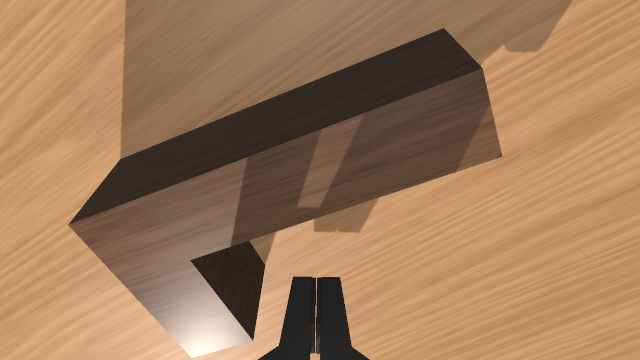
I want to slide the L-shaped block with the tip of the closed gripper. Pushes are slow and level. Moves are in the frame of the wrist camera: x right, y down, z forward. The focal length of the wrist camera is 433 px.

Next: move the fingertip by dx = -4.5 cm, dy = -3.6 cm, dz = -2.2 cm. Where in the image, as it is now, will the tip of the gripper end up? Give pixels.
(117, 160)

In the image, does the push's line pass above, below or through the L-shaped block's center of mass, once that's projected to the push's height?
Below it

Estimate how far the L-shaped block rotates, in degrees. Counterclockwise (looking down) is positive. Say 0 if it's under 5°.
-43

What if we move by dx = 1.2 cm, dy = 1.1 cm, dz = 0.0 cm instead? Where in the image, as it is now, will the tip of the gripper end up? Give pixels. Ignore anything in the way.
(358, 330)
